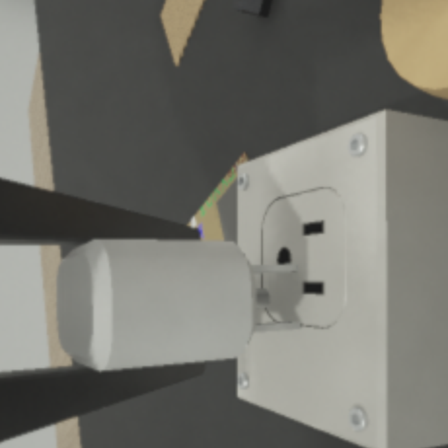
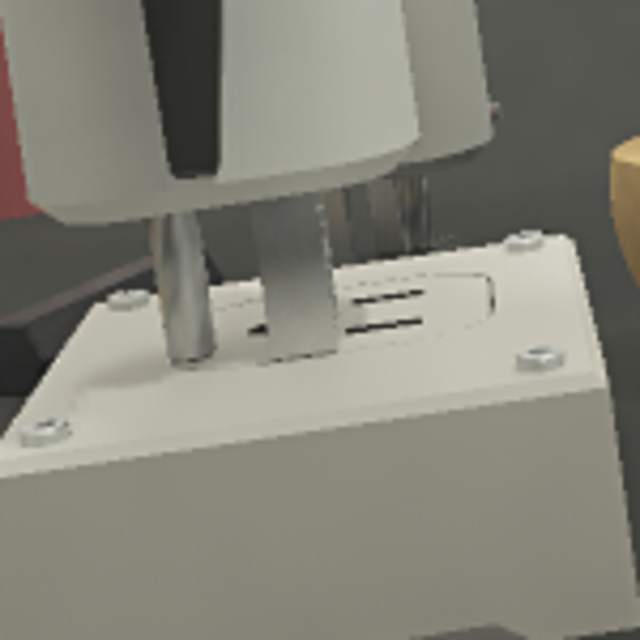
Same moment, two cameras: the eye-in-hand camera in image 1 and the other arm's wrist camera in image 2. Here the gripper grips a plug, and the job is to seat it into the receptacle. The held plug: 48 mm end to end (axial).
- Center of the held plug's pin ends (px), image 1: (279, 297)
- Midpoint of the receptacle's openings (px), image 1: (299, 258)
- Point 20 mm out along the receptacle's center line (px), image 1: (218, 257)
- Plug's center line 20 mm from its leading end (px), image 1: (201, 300)
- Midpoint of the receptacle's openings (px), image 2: (335, 318)
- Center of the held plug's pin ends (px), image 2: (254, 347)
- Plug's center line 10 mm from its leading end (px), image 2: (239, 246)
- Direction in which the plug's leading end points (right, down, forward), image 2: [0.14, 0.99, 0.05]
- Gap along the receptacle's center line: 0.0003 m
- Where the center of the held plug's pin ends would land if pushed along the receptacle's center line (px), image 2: (254, 350)
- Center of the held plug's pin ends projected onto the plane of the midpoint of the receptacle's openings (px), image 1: (280, 297)

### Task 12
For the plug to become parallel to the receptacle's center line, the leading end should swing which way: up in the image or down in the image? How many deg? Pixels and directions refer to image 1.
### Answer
1° down

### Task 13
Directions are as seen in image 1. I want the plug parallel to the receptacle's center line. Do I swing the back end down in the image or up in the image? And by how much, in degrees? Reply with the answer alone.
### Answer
1° up

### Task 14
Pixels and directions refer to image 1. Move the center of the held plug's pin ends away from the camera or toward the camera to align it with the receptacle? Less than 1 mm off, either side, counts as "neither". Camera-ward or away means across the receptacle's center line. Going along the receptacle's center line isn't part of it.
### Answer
Toward

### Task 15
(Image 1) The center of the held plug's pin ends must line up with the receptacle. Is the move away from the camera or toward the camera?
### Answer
Toward

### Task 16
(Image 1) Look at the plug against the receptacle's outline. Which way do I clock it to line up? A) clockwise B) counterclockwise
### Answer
A

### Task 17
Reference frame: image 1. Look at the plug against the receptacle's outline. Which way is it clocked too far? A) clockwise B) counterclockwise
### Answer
B
